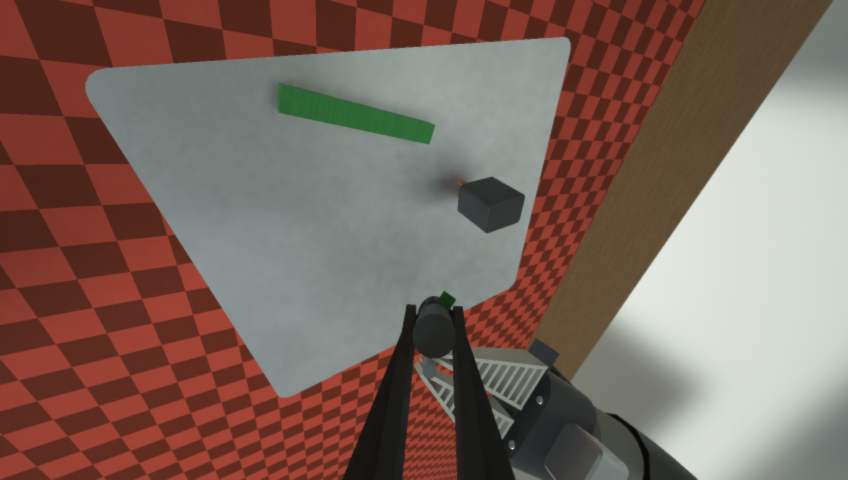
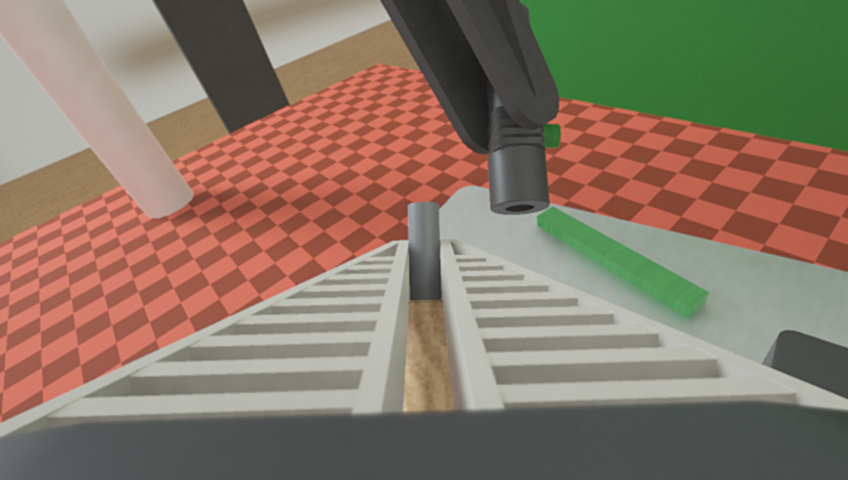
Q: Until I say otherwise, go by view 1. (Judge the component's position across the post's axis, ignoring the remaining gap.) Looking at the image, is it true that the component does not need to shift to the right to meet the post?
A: Yes

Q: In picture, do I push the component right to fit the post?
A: No

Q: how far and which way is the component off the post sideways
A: 3.0 mm right

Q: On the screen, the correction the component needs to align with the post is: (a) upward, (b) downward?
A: (b) downward

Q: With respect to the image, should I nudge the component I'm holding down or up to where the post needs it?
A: down
